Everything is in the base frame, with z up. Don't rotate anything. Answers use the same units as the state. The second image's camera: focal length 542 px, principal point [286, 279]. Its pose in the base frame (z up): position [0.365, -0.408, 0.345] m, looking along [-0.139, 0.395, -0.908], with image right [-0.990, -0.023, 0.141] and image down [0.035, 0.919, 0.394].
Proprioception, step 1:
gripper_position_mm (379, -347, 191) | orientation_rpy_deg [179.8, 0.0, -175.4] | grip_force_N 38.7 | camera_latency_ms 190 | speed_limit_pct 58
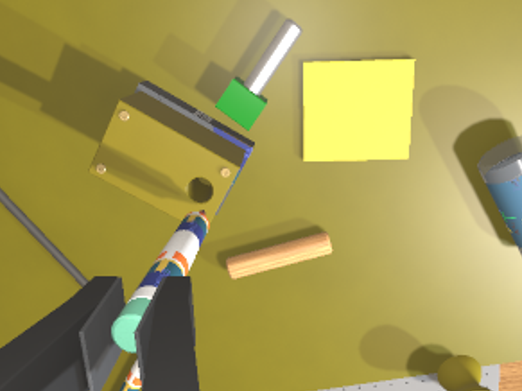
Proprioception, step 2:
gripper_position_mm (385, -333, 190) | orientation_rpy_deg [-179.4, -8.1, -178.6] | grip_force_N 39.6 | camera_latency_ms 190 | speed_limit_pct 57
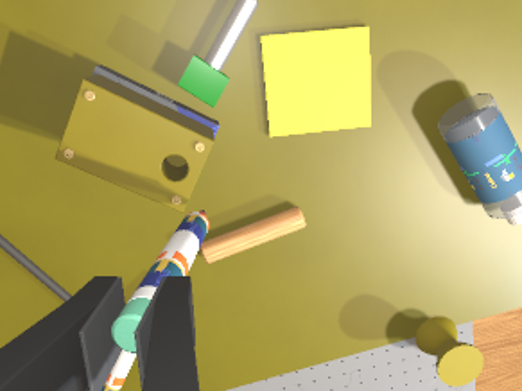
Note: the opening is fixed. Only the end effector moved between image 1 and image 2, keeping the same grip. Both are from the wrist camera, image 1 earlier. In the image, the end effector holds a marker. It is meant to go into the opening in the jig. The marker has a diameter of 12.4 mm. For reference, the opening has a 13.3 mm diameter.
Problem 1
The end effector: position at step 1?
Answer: (379, -347, 191)
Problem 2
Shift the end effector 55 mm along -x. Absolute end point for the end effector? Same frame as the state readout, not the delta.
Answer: (330, -333, 190)
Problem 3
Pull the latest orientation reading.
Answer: [-179.4, -8.1, -178.6]
